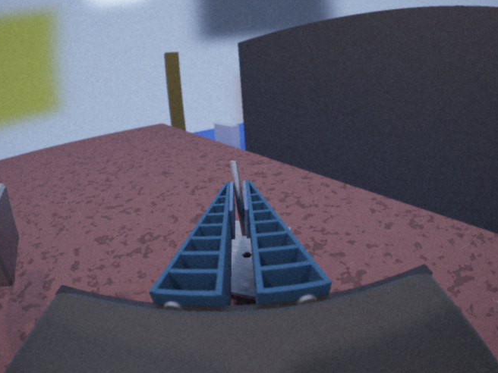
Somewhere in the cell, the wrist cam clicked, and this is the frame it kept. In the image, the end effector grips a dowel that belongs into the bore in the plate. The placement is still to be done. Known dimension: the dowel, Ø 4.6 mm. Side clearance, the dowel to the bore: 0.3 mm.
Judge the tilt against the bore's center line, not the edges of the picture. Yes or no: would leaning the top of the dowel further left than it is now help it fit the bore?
no
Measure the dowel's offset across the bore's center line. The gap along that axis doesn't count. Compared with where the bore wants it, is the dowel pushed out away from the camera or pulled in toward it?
Pushed out
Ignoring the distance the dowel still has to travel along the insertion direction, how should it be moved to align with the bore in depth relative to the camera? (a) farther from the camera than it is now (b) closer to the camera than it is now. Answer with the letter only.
b
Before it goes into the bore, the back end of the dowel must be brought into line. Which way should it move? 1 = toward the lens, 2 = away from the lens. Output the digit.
1
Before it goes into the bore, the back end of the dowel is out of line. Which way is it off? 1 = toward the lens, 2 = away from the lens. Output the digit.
2
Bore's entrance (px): (247, 254)
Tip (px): (245, 235)
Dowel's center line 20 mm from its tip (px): (240, 203)
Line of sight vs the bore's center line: 48°
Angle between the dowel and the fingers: 119°
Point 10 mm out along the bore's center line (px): (246, 242)
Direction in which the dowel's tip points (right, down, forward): [0.16, 0.96, -0.25]
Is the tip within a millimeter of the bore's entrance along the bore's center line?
No
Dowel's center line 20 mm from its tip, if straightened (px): (243, 207)
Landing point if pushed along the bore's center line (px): (246, 247)
